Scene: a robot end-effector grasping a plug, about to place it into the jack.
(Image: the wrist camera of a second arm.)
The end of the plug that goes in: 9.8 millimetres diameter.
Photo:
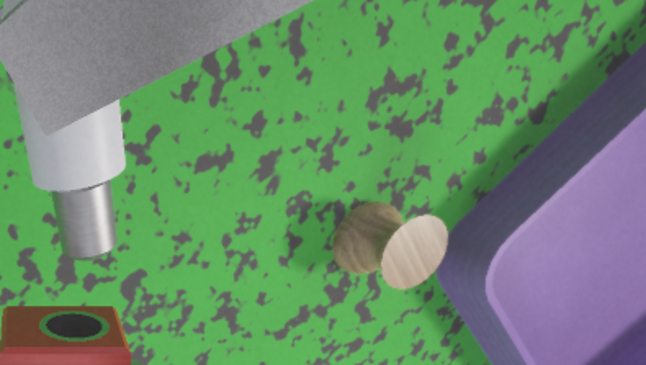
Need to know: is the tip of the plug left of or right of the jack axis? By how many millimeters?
2 mm right

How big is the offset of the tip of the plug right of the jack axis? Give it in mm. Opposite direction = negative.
+2

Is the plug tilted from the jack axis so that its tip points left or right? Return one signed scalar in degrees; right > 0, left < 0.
+11

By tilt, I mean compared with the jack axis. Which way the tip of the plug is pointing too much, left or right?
It points too much to the right.

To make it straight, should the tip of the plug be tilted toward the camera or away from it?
The tip should be tilted 7° toward the camera.

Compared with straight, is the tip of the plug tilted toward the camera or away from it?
The tip is tilted 7° away from the camera.

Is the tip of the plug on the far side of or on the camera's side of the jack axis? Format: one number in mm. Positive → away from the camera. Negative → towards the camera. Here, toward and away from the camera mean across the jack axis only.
+5

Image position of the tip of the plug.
(90, 251)

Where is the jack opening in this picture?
(74, 325)

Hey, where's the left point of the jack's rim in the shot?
(46, 324)

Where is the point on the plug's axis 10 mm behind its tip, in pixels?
(82, 196)

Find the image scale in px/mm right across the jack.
5.6

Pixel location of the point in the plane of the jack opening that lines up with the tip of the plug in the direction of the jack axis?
(86, 315)
